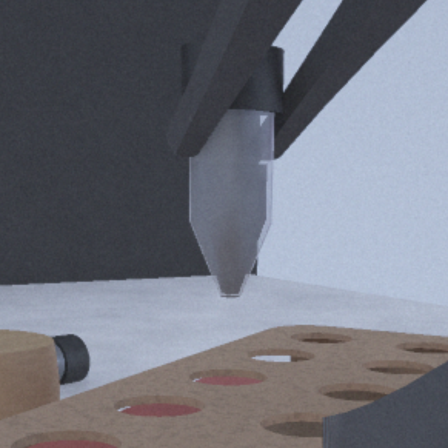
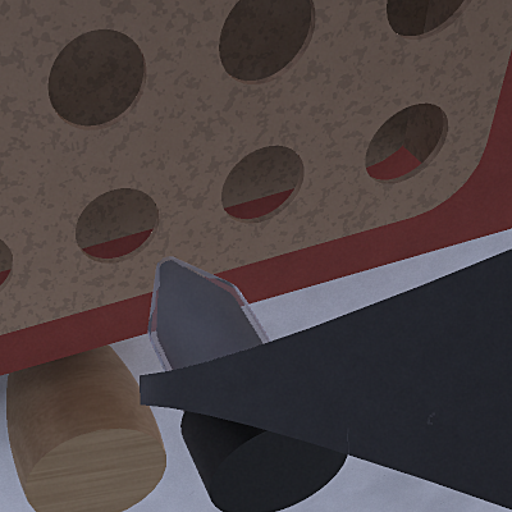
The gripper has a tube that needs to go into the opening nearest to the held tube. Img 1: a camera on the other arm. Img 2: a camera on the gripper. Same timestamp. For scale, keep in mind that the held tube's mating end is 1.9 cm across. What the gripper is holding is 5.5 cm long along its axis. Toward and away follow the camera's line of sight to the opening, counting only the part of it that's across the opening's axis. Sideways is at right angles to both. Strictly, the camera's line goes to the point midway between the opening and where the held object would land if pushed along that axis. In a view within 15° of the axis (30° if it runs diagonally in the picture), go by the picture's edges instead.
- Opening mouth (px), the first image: (228, 376)
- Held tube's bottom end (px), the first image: (230, 296)
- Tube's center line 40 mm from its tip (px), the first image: (232, 117)
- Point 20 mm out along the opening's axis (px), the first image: (229, 296)
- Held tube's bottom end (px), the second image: (167, 266)
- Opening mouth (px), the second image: (117, 227)
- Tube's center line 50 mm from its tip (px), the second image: (267, 449)
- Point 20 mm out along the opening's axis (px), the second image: (144, 280)
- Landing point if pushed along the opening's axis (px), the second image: (137, 211)
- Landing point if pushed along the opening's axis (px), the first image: (229, 381)
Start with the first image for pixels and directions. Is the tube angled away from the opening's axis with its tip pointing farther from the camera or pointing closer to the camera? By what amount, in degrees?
0.0°
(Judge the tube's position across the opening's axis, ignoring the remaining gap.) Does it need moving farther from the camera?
Yes.
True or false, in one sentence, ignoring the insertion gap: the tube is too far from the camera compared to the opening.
False, it is not too far from the camera.
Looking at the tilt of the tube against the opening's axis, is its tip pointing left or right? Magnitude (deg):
0.0°
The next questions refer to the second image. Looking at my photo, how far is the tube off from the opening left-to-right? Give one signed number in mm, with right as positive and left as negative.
+5.5 mm
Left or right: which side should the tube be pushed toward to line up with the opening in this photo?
left
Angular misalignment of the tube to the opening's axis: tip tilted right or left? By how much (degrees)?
0.0°
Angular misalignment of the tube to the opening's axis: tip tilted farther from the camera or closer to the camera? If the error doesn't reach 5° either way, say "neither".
neither
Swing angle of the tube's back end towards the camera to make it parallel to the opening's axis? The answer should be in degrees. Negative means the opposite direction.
0.0
